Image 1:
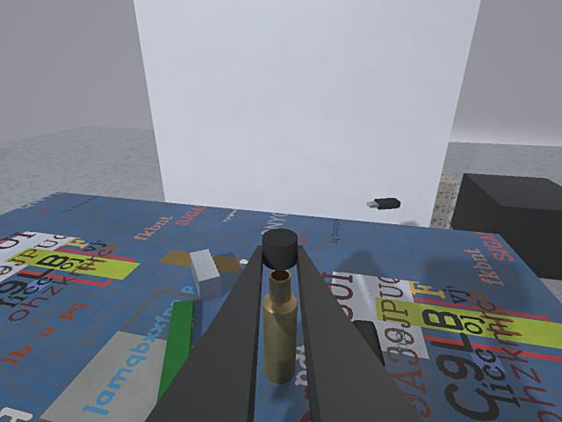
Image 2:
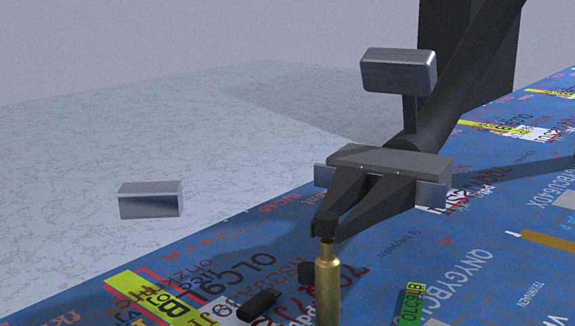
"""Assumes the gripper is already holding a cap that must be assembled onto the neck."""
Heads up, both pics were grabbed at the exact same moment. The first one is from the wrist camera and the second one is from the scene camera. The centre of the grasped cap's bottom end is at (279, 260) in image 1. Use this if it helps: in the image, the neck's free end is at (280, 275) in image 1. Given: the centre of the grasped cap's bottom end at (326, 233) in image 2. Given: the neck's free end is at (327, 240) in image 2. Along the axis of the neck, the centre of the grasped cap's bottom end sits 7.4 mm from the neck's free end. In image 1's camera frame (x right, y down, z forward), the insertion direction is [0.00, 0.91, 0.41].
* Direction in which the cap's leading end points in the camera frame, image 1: [0.01, 0.90, 0.43]
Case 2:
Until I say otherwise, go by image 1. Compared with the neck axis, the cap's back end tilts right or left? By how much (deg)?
0 degrees
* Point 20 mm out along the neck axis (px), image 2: (327, 216)
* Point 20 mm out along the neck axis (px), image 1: (280, 241)
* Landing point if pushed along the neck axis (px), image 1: (279, 272)
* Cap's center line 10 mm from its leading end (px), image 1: (279, 244)
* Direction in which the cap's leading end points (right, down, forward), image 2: [0.00, 0.95, 0.31]
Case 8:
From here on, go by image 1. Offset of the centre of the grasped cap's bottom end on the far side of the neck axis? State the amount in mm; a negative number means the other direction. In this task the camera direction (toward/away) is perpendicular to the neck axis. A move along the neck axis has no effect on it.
+2.5
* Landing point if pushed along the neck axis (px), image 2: (326, 242)
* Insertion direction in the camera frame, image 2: [0.02, 0.95, 0.32]
